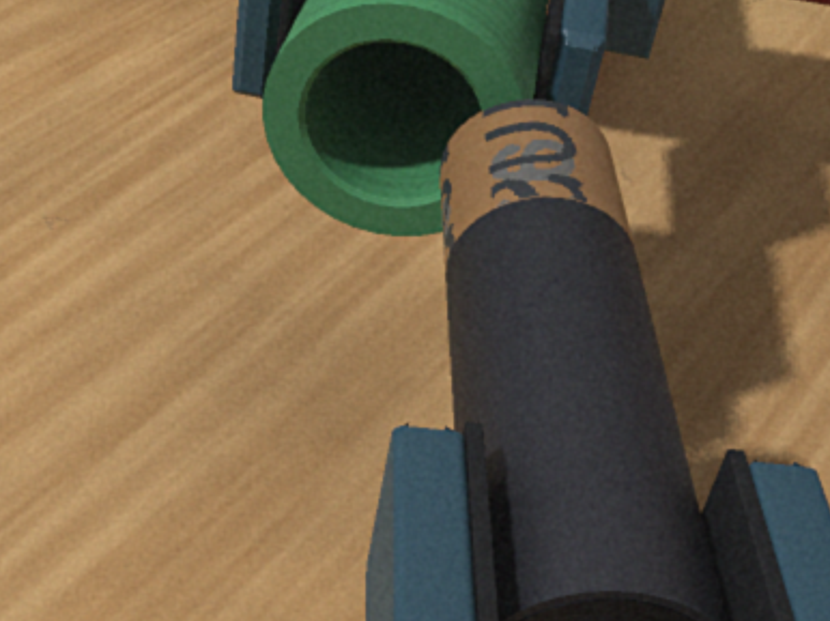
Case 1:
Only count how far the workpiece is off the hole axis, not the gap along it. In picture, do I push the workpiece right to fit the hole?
No

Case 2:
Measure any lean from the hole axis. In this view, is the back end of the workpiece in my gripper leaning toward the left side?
No

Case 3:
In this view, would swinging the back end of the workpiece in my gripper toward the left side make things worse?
No
